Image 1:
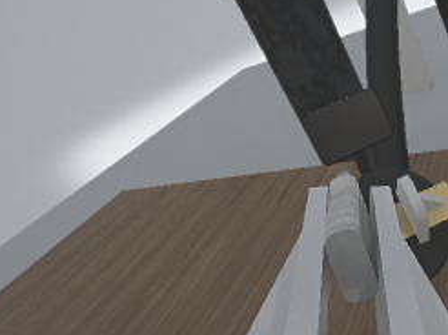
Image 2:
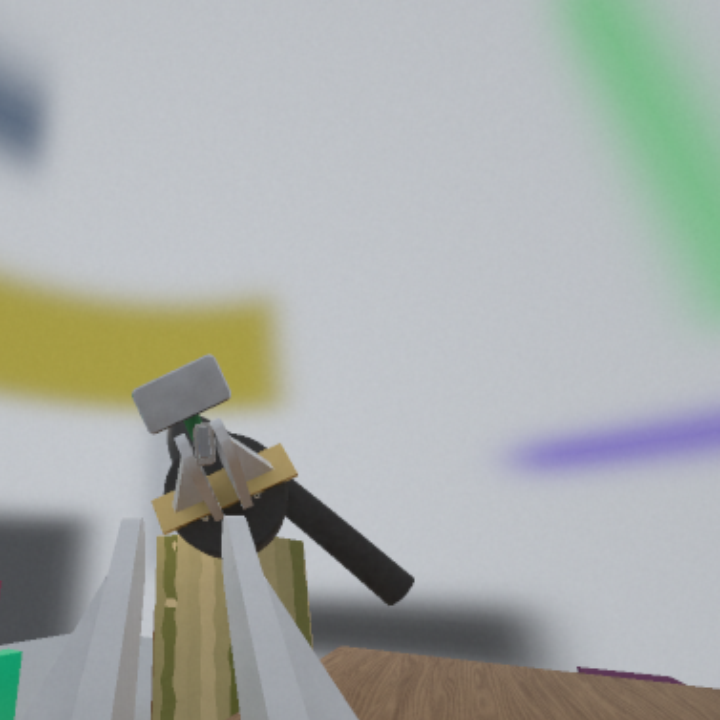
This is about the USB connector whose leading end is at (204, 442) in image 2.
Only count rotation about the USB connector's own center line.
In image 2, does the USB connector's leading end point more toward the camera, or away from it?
Toward
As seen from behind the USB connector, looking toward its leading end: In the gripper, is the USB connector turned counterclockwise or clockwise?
Counterclockwise
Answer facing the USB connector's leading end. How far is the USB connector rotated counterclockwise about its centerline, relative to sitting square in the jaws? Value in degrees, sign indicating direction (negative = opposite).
-19
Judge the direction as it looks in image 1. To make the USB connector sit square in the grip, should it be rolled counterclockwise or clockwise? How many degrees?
Clockwise, 19°
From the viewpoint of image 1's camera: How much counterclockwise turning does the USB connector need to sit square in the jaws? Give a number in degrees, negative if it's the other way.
-19
